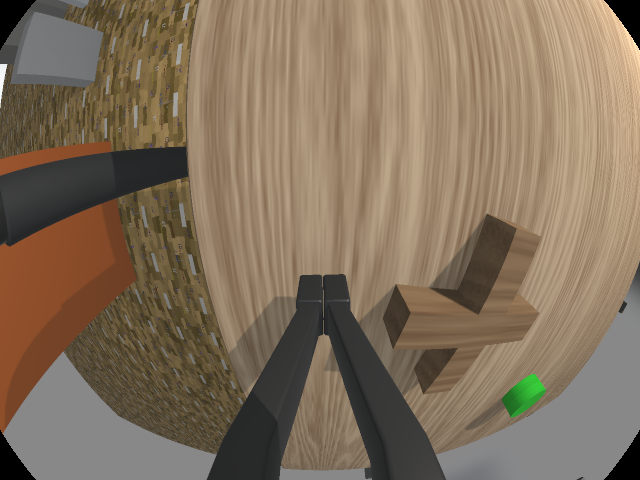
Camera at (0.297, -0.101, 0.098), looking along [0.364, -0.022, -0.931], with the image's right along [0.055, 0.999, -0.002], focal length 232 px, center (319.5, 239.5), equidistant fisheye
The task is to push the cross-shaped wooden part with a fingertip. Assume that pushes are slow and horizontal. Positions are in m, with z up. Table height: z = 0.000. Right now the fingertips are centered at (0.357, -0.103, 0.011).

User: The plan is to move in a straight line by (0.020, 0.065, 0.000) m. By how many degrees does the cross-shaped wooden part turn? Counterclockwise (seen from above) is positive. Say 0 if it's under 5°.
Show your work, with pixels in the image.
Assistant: The push goes from (323, 291) to (444, 312).
In the image, it goes mostly right.
The center of mass is at (472, 318).
The push's line passes through the center of mass.
Pushing right, through the center of mass, slides it with almost no turn.
Answer: 0
